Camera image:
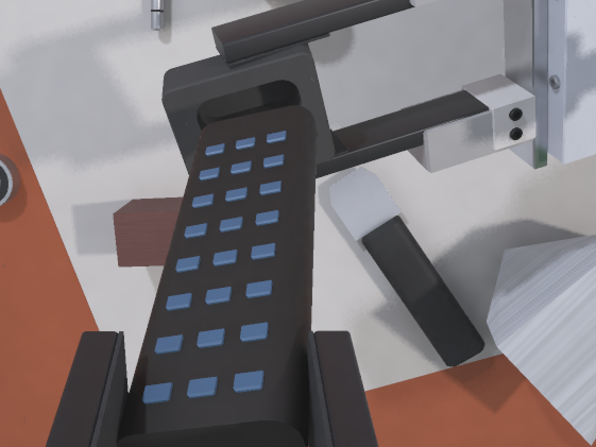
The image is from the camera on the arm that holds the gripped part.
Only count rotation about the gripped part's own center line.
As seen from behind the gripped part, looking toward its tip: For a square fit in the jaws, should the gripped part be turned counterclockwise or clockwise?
Clockwise
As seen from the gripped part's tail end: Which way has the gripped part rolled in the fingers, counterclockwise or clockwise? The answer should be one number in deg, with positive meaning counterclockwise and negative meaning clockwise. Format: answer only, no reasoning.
17
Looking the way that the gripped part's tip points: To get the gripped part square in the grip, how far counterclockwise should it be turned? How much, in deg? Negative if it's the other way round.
-17
